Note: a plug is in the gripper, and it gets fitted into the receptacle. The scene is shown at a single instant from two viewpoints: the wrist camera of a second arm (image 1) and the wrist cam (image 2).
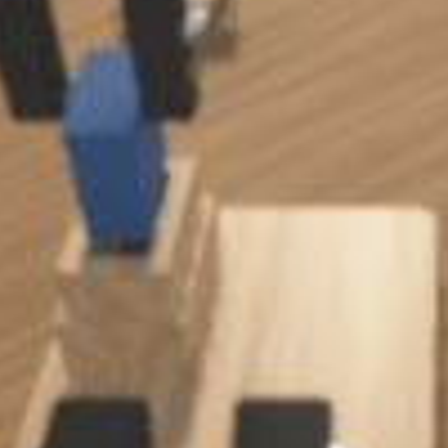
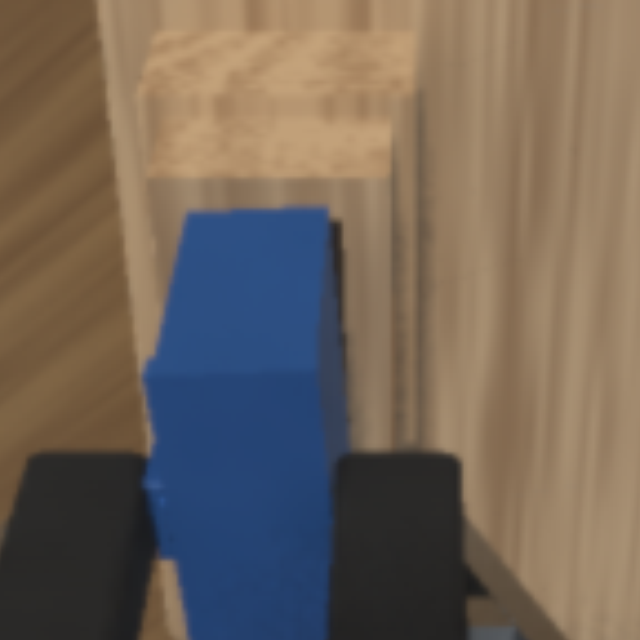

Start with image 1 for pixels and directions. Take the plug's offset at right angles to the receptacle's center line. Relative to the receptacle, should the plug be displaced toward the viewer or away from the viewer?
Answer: Toward the viewer

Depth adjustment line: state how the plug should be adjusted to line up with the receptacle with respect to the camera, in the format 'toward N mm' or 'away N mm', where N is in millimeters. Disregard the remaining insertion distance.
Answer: toward 2 mm

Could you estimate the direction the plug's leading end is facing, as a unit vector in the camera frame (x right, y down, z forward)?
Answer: [0.06, 0.76, 0.65]

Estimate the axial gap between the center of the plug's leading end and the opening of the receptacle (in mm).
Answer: 1

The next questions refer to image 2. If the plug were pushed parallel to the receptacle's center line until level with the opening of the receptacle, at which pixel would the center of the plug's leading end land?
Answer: (273, 324)

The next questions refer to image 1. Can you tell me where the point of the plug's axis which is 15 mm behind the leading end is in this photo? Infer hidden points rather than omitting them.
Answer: (115, 126)

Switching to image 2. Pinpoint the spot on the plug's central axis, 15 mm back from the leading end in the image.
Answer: (258, 453)

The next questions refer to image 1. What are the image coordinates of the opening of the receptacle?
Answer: (129, 212)

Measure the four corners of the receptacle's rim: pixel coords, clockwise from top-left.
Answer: (111, 170), (172, 170), (148, 257), (82, 257)

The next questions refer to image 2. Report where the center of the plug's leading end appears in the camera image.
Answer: (272, 334)

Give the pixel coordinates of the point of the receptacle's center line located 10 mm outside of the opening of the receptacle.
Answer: (268, 422)

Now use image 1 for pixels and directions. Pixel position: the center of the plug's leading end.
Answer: (129, 197)

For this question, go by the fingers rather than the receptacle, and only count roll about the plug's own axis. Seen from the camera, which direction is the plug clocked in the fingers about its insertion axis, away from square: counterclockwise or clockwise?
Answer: counterclockwise

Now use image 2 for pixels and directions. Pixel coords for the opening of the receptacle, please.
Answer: (277, 347)

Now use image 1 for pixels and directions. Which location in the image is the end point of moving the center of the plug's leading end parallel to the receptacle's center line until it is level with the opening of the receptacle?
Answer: (130, 204)

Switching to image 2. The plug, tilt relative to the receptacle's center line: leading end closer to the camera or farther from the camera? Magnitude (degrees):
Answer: 0 degrees
